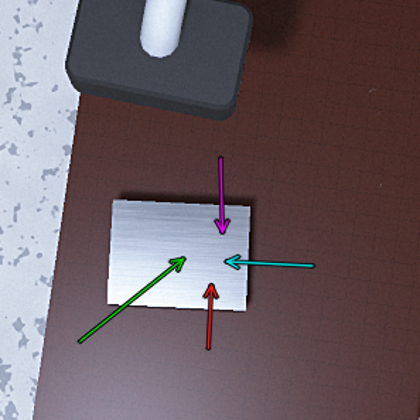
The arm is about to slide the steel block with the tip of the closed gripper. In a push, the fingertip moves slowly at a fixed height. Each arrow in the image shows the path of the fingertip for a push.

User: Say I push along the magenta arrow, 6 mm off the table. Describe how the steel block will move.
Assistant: It slides, and turns clockwise by about 15° (seen from above).
